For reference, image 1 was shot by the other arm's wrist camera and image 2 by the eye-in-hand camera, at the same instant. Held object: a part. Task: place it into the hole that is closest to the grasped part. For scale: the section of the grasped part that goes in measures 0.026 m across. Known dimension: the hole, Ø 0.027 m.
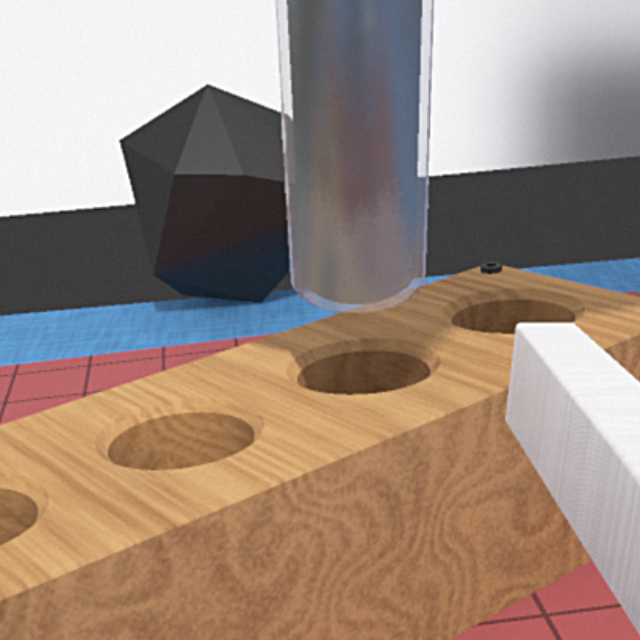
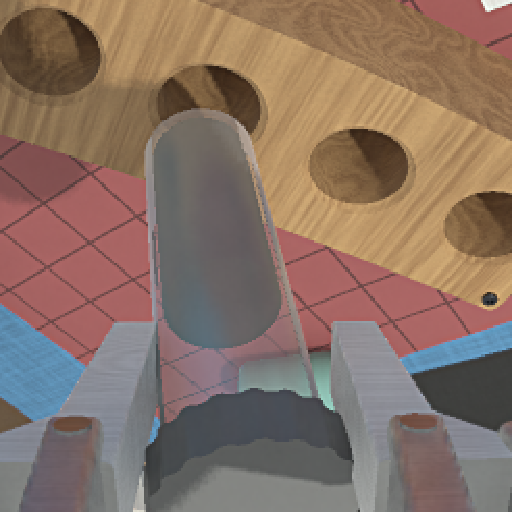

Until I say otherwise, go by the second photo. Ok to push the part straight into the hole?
Not yet. Swing the part's tail end 10° left and 12° to the far side, pivoting on its tip. Then slide it straight in.
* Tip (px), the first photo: (357,279)
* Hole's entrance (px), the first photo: (362,364)
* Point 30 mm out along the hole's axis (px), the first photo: (353,216)
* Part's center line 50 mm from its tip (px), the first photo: (354,17)
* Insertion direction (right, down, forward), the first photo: [0.09, 0.89, 0.44]
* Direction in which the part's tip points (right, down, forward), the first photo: [0.06, 0.75, 0.66]
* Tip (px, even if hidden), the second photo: (198,154)
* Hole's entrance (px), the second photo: (207,112)
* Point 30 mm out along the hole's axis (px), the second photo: (191,187)
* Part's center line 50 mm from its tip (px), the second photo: (218,280)
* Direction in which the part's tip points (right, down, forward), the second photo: [-0.16, -0.74, 0.65]
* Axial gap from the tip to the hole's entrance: 18 mm
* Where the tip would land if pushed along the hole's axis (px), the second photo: (208,112)
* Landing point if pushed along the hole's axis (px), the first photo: (362,365)
